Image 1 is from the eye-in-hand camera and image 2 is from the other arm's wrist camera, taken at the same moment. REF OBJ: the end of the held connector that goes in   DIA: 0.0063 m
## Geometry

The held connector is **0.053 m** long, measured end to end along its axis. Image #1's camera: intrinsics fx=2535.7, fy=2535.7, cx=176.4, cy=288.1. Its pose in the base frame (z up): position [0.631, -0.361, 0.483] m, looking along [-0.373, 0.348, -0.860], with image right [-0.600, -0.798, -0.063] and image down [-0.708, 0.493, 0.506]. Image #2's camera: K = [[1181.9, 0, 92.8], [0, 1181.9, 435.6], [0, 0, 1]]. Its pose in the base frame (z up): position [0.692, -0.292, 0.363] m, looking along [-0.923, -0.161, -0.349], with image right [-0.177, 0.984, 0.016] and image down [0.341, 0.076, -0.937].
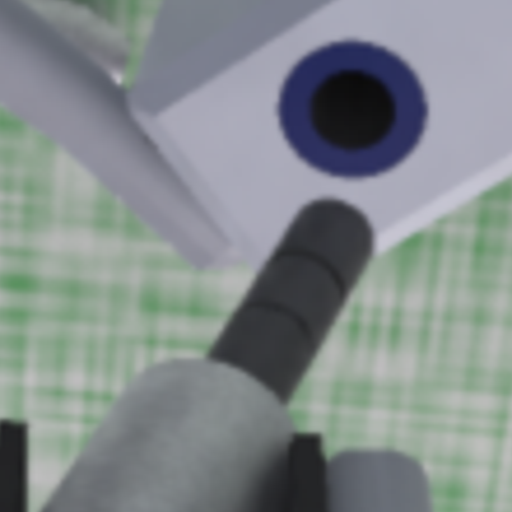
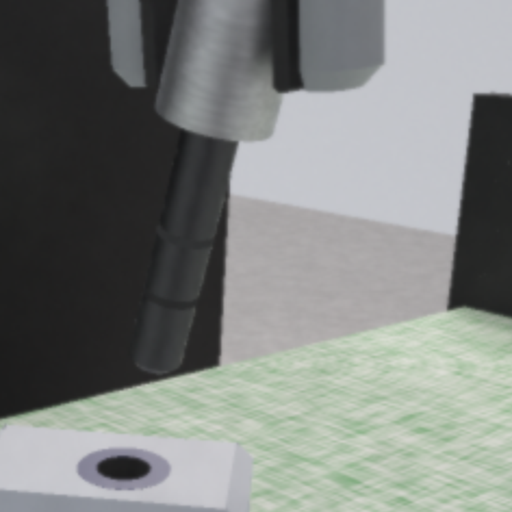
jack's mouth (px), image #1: (352, 110)
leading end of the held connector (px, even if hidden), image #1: (336, 231)
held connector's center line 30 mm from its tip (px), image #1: (207, 446)
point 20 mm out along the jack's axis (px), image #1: (337, 221)
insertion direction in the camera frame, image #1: [0.11, -0.45, 0.89]
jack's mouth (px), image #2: (123, 468)
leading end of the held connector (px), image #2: (153, 364)
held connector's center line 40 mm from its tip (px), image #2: (238, 23)
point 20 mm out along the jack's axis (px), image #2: (126, 311)
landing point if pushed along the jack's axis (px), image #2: (150, 458)
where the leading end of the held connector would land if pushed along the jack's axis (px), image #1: (346, 162)
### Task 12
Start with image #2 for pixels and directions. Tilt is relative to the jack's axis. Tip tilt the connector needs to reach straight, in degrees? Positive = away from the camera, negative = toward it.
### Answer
-7°
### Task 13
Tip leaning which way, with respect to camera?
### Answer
Away from the camera.
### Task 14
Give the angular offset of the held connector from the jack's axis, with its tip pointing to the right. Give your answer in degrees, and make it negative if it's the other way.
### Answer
-11
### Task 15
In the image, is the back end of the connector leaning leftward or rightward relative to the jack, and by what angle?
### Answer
Rightward, 11°
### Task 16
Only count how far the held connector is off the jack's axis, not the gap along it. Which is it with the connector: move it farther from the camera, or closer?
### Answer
Move it closer to the camera, 3 mm.
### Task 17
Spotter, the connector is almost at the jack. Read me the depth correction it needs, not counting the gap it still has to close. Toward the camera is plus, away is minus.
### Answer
+3 mm
